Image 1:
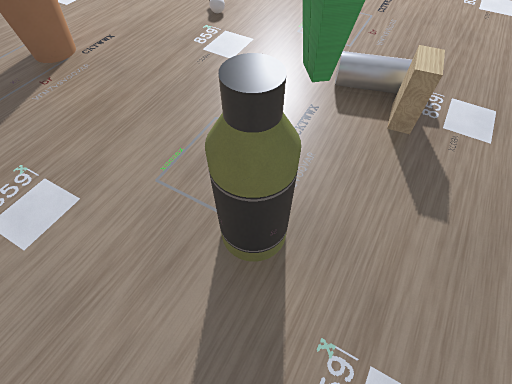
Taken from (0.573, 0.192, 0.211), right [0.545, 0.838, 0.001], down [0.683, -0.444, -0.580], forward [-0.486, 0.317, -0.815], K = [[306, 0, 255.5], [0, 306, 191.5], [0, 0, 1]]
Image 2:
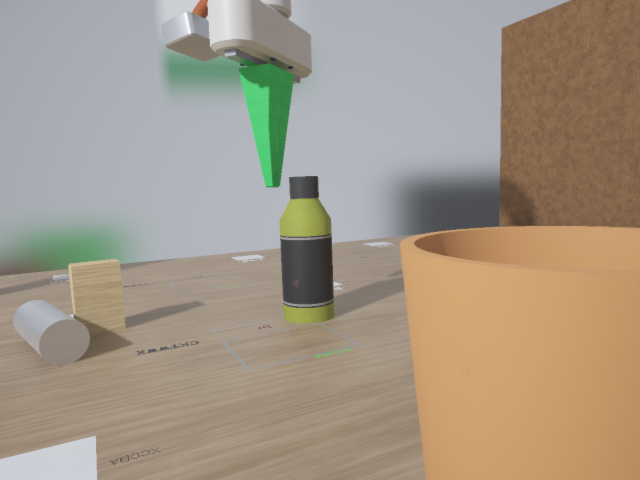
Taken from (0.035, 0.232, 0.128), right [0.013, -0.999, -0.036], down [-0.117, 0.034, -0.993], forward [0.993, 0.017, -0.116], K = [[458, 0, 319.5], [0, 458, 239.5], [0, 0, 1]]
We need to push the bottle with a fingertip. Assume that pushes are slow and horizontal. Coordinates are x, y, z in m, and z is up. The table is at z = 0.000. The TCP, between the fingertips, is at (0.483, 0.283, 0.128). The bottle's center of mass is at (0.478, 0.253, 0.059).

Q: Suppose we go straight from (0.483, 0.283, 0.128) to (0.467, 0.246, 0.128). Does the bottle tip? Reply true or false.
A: true
